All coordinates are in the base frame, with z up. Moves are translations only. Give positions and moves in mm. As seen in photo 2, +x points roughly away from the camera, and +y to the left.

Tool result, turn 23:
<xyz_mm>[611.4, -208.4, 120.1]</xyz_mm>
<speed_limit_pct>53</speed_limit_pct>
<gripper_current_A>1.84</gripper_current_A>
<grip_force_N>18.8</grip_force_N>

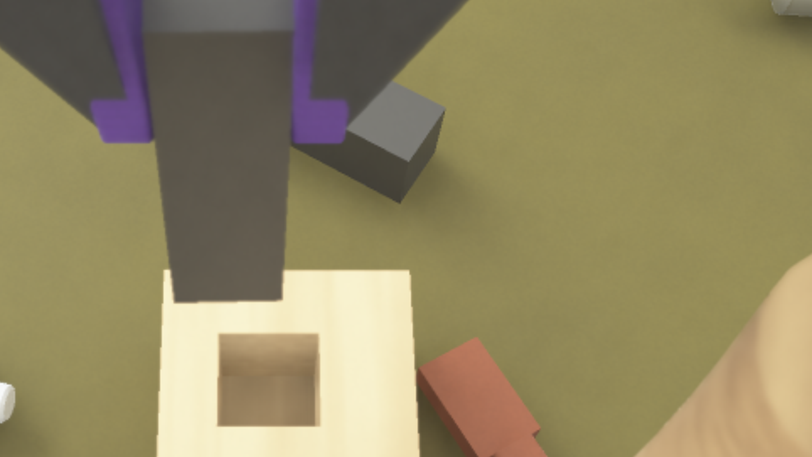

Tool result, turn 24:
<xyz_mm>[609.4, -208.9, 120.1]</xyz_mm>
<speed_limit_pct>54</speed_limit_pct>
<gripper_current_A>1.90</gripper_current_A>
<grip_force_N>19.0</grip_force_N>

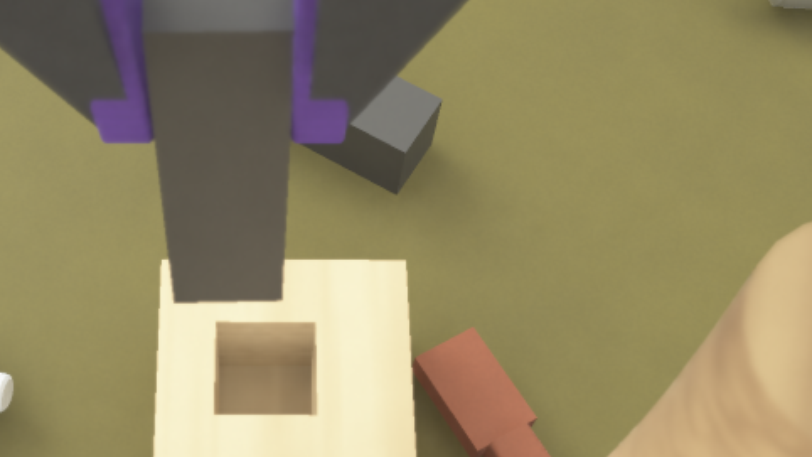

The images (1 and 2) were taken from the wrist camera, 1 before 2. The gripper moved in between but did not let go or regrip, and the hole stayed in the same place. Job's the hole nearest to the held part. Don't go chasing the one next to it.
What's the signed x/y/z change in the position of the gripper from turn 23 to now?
[-2.0, -0.5, 0.0]
